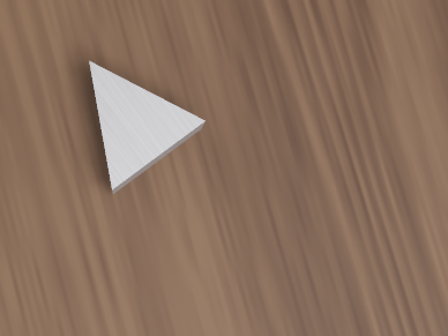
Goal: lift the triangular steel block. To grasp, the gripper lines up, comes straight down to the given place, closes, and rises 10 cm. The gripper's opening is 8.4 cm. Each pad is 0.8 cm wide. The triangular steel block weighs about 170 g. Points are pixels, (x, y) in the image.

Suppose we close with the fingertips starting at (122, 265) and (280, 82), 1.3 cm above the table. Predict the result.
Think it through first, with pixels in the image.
Way in: clear.
Between the pads: nothing. They close 0.6 cm to the side of it.
Answer: The fingers miss it, and close on air.
